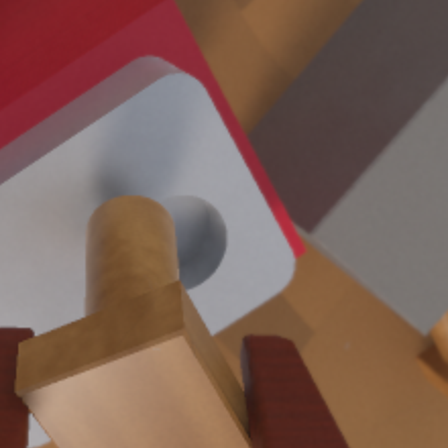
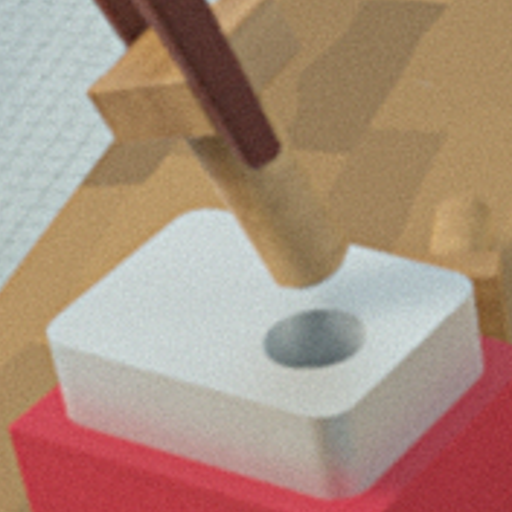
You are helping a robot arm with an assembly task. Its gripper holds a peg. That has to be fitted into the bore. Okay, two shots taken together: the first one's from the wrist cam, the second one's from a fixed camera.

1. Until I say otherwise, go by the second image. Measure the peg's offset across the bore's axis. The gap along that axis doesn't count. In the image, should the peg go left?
Yes
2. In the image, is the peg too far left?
No
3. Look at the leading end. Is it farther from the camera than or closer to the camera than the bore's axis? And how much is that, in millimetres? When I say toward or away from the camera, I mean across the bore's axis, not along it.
11 mm farther
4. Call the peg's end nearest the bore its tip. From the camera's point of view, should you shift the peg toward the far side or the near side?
The near side
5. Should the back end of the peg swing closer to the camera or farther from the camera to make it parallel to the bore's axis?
closer
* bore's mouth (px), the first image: (178, 244)
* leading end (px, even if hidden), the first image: (130, 225)
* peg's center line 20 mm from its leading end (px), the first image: (133, 305)
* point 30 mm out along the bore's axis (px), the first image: (241, 313)
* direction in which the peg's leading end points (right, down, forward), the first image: [0.03, -0.65, 0.76]
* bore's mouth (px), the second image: (315, 338)
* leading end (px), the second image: (317, 270)
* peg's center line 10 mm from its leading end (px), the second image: (287, 221)
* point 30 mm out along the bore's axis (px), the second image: (285, 177)
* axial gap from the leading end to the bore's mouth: 6 mm
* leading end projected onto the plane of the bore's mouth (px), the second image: (322, 299)
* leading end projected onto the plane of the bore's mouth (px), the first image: (121, 215)
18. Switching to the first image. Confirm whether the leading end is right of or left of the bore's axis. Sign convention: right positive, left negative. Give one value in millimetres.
-10
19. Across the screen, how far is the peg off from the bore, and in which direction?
10 mm to the left
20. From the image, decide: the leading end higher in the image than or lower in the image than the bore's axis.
higher
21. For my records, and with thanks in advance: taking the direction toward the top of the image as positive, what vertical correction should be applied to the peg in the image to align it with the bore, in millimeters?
-6 mm
